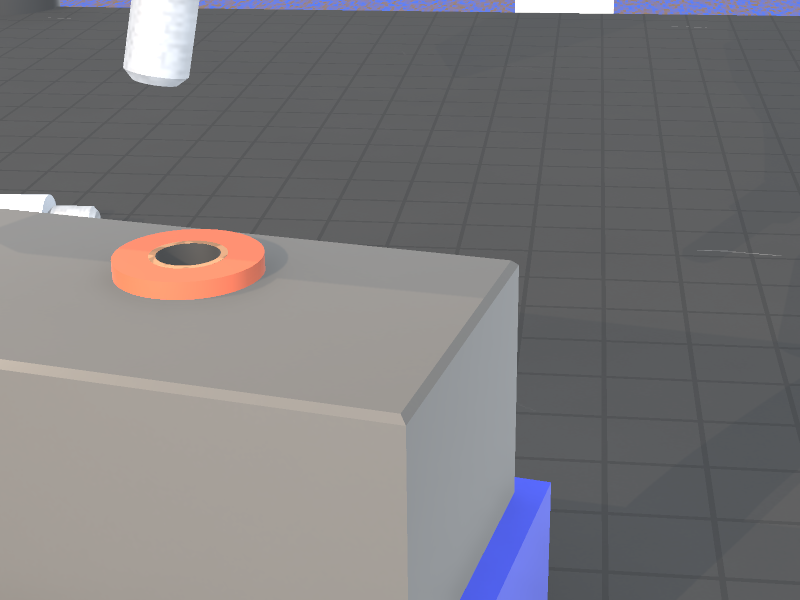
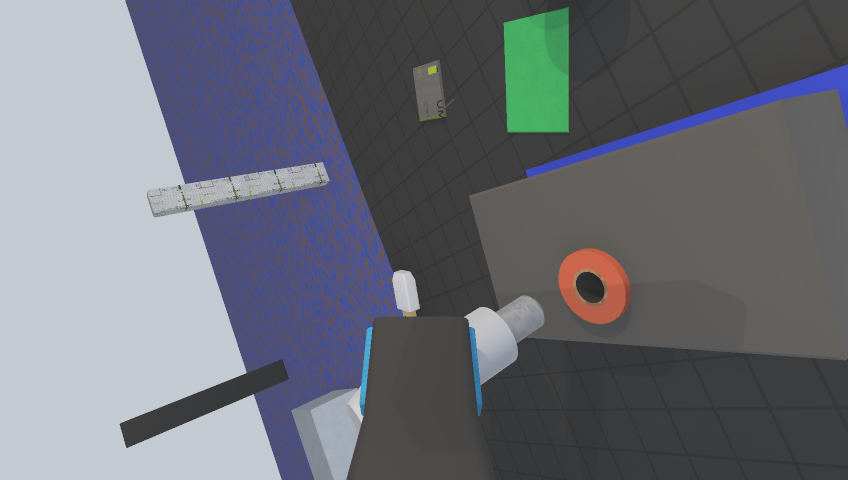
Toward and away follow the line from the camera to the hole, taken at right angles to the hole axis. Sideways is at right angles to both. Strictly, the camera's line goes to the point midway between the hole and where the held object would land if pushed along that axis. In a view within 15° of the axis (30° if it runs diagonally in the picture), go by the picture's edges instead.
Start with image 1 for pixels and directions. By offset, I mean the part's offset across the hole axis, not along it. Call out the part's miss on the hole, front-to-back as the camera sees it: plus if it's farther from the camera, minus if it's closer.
-1.0 mm
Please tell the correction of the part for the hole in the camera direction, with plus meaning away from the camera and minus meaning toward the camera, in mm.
+1.0 mm
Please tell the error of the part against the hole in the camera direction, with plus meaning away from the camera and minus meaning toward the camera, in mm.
-1.0 mm
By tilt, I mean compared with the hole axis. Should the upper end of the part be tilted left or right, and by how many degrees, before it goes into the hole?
Left, 11 degrees
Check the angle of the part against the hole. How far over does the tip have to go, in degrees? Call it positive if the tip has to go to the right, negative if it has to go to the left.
+11°
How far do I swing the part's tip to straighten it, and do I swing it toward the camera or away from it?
5°, away from the camera
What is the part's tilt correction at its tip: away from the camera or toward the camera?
The tip needs 5° away from the camera.
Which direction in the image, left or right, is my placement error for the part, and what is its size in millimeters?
Left, 2.9 mm
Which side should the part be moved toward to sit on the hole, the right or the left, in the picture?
right
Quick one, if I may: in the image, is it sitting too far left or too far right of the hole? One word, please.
left
